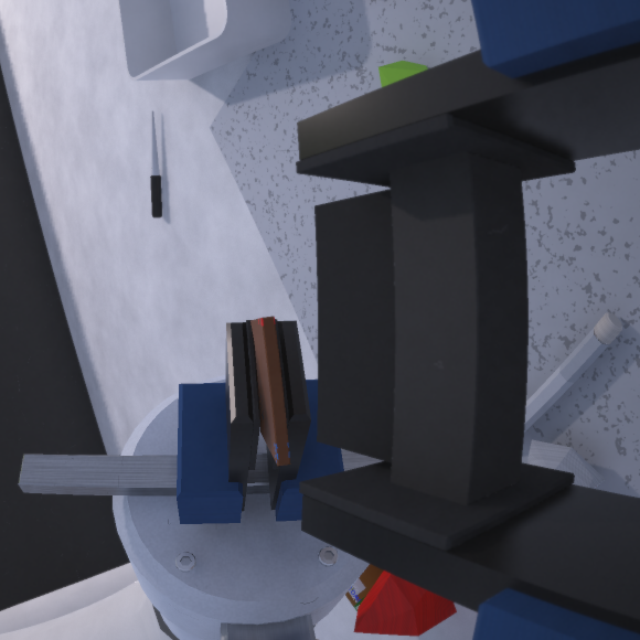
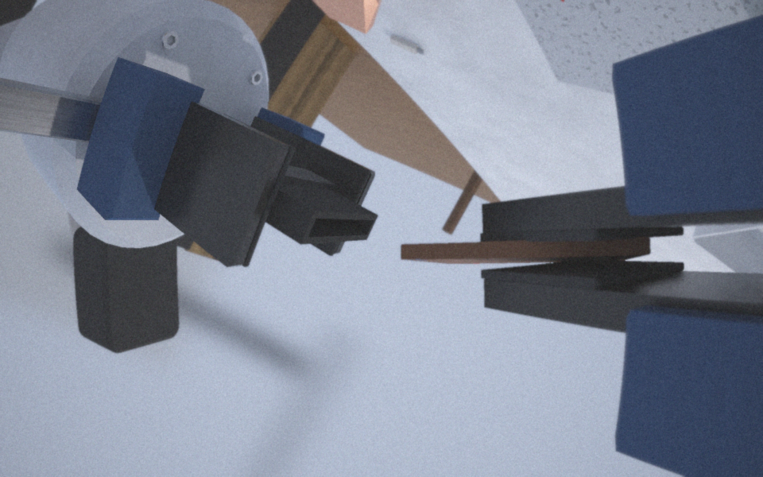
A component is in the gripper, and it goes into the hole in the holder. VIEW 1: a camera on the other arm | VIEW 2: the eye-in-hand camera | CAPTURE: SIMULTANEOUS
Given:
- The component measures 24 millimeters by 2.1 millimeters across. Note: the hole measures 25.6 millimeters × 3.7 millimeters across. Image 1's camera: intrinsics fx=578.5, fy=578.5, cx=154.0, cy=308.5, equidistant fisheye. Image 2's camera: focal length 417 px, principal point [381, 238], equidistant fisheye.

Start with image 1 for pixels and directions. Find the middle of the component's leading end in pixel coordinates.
[276, 392]

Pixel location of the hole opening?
[338, 323]

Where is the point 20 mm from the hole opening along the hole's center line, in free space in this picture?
[249, 320]

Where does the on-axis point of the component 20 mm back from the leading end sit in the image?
[264, 381]

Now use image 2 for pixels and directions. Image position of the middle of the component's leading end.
[428, 255]

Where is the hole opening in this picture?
[345, 227]

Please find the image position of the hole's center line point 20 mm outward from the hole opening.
[430, 276]

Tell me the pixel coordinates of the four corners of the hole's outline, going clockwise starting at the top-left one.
[316, 218], [373, 220], [366, 234], [307, 237]

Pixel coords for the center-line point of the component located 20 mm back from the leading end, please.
[556, 253]

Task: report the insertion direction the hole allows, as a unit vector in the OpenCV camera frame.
[-0.83, -0.46, 0.32]

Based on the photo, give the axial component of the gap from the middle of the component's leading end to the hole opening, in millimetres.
20

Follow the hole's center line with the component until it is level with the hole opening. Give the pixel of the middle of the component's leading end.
[328, 200]

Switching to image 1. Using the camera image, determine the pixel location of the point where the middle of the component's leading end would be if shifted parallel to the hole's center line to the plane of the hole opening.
[367, 410]

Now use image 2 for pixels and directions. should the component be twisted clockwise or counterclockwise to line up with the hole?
counterclockwise

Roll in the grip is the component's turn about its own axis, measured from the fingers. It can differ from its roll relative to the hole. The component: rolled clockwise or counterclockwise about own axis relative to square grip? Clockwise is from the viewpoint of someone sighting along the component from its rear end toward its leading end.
clockwise

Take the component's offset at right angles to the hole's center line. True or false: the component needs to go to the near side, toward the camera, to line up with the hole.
False

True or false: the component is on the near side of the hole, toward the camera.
True

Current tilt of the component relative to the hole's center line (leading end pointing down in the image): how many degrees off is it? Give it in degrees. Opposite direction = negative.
28

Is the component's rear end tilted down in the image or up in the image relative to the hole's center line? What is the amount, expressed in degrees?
28° up

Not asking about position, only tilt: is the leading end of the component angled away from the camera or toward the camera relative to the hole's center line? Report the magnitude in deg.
10° away

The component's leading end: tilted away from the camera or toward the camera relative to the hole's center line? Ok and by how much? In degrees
10° away

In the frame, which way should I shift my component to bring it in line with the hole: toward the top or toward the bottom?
bottom

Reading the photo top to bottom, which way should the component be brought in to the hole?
Toward the bottom

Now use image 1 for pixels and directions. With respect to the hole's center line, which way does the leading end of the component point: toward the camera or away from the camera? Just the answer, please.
toward
